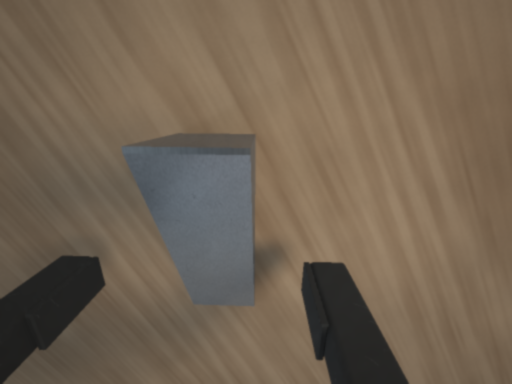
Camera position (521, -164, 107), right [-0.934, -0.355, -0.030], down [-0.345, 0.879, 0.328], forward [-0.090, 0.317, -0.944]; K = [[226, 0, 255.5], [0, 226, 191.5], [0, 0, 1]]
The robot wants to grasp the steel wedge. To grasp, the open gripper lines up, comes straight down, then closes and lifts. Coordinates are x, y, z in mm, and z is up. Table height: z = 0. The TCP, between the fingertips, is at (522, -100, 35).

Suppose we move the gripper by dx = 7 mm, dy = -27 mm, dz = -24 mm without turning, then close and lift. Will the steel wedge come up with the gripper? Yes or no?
Yes

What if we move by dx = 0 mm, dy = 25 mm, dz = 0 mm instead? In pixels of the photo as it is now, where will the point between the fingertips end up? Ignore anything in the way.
(185, 317)

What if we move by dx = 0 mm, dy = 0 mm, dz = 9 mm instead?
(194, 291)

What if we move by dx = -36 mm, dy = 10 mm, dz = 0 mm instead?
(277, 318)

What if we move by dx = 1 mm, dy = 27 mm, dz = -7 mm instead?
(187, 306)

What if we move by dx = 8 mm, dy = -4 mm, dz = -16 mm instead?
(195, 235)
